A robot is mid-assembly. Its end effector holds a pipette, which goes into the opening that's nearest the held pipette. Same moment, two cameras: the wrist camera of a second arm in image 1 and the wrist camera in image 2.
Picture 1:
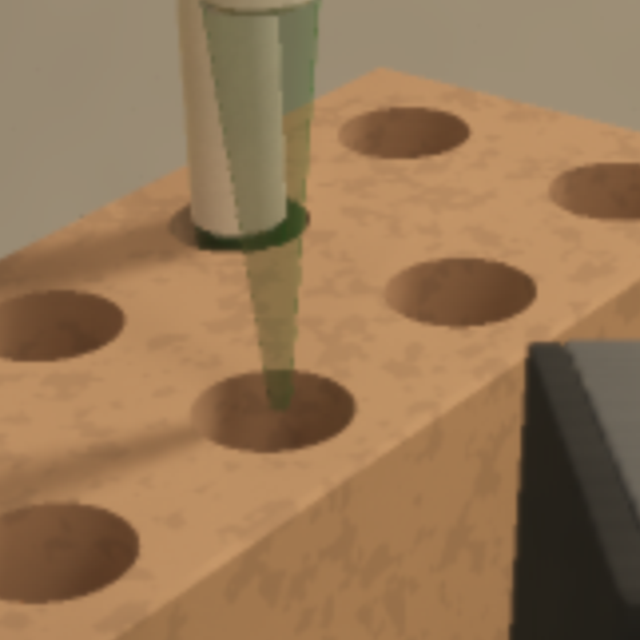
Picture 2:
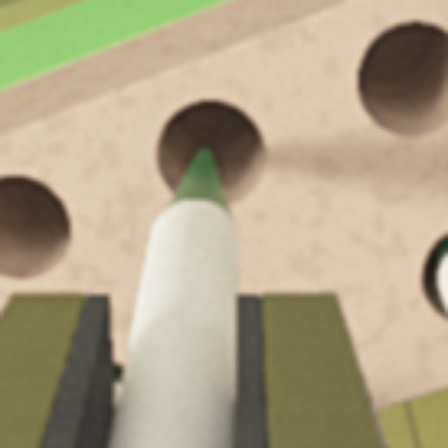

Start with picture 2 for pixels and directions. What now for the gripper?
It's lined up and straight, so guide it straight in.
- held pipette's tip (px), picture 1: [279, 405]
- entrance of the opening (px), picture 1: [272, 409]
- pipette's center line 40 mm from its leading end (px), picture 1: [262, 34]
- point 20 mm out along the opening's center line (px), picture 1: [263, 234]
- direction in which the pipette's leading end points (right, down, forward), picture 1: [0.05, 0.82, 0.57]
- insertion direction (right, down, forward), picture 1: [0.05, 0.82, 0.57]
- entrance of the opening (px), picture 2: [210, 155]
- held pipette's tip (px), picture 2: [205, 156]
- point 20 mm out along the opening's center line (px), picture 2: [208, 190]
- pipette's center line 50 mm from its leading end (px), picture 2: [194, 258]
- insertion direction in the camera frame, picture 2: [0.00, -0.45, 0.89]
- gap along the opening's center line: 0.2 mm
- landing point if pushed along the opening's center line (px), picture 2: [205, 155]
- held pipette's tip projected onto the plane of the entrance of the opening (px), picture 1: [279, 407]
